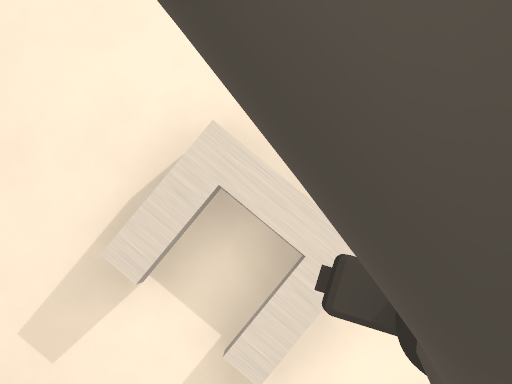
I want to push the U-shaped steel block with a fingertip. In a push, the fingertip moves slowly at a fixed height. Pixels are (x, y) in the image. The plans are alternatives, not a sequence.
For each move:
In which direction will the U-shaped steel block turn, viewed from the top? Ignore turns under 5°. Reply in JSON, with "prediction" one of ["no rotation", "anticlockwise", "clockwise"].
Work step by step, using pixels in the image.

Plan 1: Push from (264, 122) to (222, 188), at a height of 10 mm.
Center of mass: (246, 240)
Looking along the push, its line passes 30 mm right of the center of mass.
Pushing on the right turns it counterclockwise.
Answer: {"prediction": "anticlockwise"}

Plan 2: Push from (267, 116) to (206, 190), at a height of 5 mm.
Center of mass: (246, 240)
Looking along the push, its line passes 39 mm right of the center of mass.
Pushing on the right turns it counterclockwise.
Answer: {"prediction": "anticlockwise"}

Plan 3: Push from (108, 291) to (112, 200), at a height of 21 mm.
Center of mass: (246, 240)
Looking along the push, its line passes 82 mm left of the center of mass.
Pushing on the left turns it clockwise.
Answer: {"prediction": "clockwise"}

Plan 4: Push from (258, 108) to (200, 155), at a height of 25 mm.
Center of mass: (246, 240)
Looking along the push, its line passes 57 mm right of the center of mass.
Pushing on the right turns it counterclockwise.
Answer: {"prediction": "anticlockwise"}
